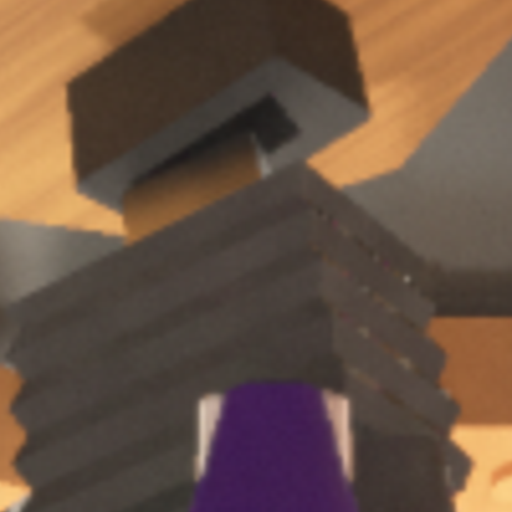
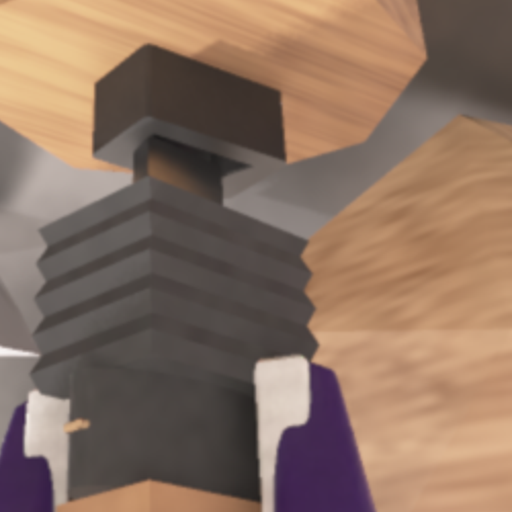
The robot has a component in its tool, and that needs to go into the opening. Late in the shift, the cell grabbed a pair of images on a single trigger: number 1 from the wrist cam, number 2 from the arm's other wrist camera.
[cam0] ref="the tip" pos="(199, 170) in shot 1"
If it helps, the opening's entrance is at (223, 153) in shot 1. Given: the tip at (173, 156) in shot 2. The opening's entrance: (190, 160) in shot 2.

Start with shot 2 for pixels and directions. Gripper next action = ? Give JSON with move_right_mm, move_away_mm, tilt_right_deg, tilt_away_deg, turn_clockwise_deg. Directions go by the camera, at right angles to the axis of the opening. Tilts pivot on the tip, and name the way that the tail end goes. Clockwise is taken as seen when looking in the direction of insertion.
{"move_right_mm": 1.8, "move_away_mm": 1.4, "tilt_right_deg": 0, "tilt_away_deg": 0, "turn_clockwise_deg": -9}
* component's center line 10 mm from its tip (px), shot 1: (219, 297)
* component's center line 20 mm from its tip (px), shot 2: (178, 344)
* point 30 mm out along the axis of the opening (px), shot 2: (197, 456)
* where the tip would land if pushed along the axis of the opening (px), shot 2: (173, 154)
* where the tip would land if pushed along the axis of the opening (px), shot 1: (199, 167)
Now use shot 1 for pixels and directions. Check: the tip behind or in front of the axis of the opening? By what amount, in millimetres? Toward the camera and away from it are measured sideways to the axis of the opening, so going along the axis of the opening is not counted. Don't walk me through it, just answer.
behind, 1 mm
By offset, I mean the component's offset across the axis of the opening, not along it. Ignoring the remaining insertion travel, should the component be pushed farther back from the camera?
No.
